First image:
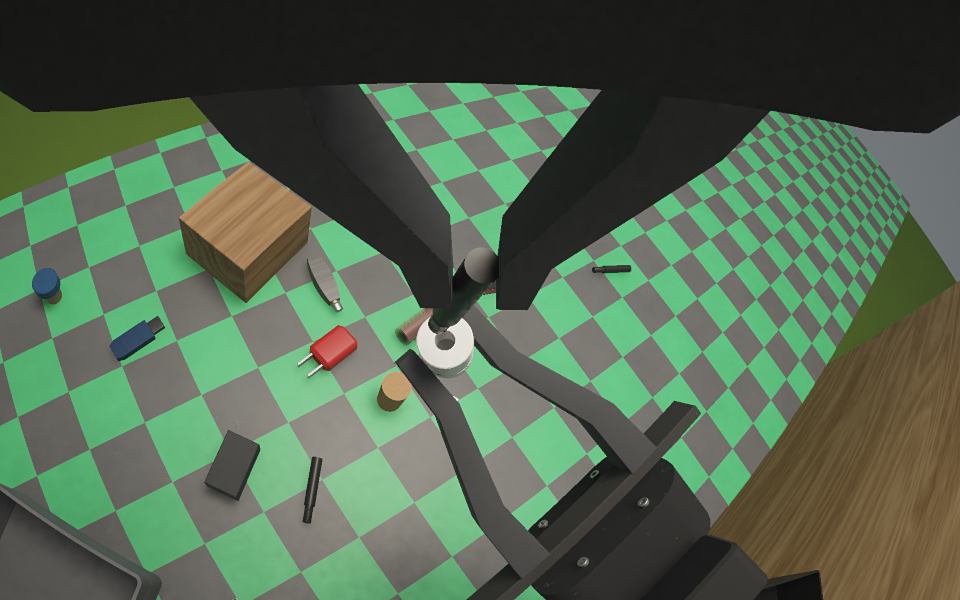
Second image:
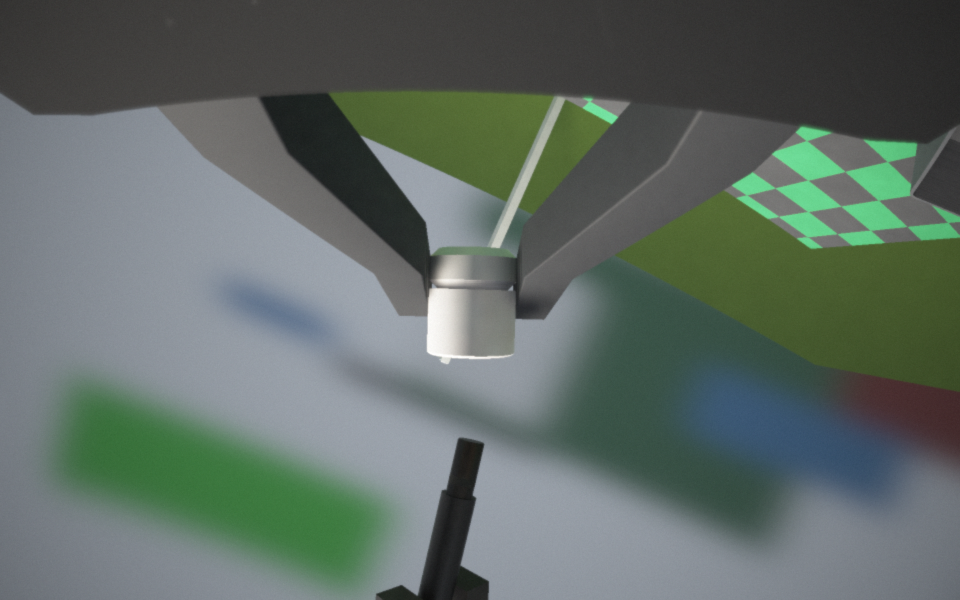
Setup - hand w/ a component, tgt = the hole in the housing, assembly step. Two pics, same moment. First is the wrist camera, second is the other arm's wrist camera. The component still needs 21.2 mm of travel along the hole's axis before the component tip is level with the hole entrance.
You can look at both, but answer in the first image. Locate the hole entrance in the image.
(444, 340)

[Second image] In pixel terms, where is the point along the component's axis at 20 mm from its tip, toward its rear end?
(453, 518)

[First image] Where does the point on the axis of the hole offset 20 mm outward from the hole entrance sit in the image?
(442, 326)

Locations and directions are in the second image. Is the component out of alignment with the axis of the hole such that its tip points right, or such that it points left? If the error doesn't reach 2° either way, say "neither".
right

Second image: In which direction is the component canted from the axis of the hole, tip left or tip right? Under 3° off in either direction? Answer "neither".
right

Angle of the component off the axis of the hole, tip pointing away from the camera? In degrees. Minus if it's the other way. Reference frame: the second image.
9

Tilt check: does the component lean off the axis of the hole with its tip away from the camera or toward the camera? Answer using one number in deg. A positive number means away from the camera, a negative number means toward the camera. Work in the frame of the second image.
9

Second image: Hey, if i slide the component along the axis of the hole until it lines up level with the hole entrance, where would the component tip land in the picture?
(473, 352)

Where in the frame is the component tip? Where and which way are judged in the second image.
(471, 440)

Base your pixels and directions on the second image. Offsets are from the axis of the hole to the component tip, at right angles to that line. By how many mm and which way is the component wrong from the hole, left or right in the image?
0.7 mm right

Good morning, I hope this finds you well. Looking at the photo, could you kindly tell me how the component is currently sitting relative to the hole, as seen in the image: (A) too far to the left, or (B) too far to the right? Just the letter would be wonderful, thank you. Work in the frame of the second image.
B

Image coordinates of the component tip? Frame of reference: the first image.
(438, 324)

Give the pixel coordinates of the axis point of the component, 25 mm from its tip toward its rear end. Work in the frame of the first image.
(456, 300)

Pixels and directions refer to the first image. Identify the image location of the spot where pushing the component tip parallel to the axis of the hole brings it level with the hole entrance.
(441, 339)

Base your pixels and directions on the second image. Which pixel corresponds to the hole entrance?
(470, 353)

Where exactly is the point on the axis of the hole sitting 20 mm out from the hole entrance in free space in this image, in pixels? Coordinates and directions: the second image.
(468, 436)

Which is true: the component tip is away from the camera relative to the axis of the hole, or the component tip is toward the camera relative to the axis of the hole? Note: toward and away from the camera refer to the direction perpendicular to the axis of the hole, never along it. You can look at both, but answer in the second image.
away

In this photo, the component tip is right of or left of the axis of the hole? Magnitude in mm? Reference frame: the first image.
1.2 mm left

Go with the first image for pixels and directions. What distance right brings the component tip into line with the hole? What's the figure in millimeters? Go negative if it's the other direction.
1.2
